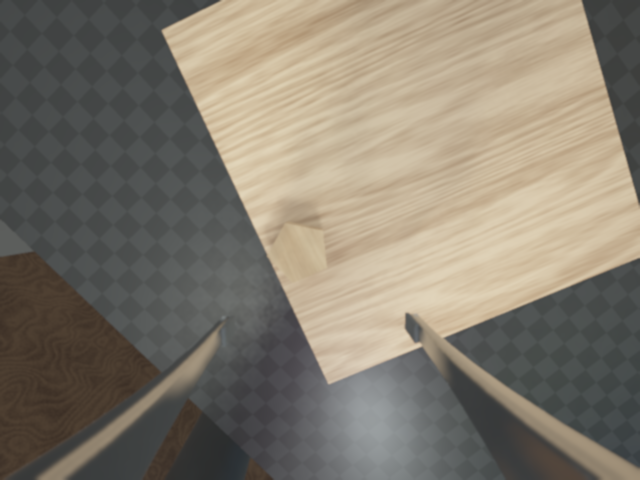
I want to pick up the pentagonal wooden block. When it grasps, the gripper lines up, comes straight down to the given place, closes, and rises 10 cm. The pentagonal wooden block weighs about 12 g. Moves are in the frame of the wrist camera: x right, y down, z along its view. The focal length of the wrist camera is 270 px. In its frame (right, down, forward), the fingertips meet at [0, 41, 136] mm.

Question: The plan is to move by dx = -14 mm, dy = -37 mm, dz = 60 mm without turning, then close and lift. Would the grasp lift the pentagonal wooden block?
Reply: Yes

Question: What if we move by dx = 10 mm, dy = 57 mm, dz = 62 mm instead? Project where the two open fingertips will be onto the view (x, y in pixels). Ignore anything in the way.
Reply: [275, 374] and [391, 372]

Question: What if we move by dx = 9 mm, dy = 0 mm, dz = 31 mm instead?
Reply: [265, 307] and [403, 305]

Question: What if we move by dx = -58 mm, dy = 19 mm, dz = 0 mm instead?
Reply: [119, 362] and [289, 359]

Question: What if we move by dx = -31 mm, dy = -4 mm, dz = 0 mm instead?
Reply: [174, 314] and [343, 311]

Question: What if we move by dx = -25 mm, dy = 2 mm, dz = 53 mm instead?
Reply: [223, 301] and [344, 300]
